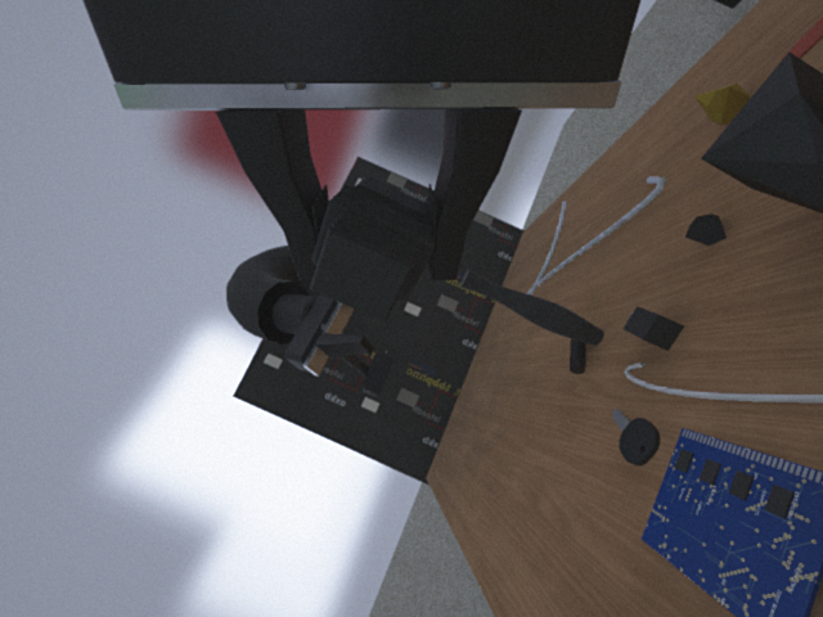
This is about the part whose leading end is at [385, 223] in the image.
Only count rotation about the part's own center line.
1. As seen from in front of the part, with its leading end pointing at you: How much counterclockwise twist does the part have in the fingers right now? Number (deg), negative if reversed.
23
